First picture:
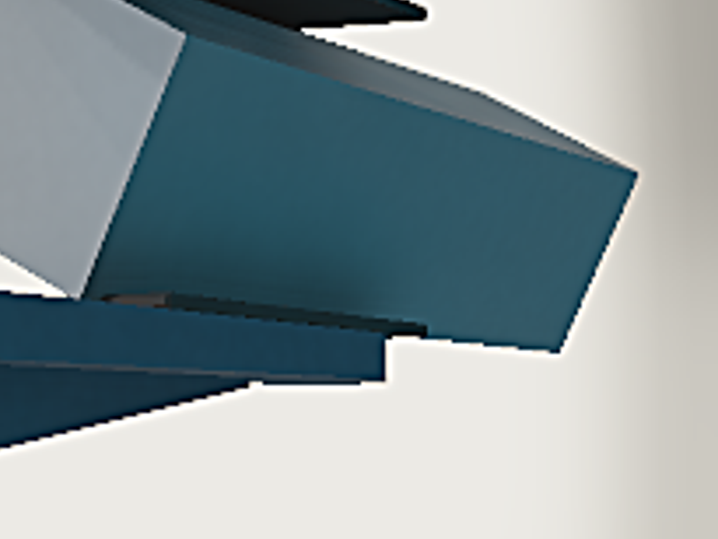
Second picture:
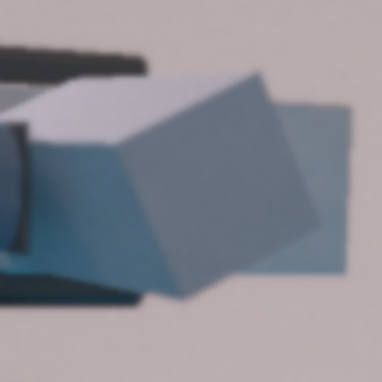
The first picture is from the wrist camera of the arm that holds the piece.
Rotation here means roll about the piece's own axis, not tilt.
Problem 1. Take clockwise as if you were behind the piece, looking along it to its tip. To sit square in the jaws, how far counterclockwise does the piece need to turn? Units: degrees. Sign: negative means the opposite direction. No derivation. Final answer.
27

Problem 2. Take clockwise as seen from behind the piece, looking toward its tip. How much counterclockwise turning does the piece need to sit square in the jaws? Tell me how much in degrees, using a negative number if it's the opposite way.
27
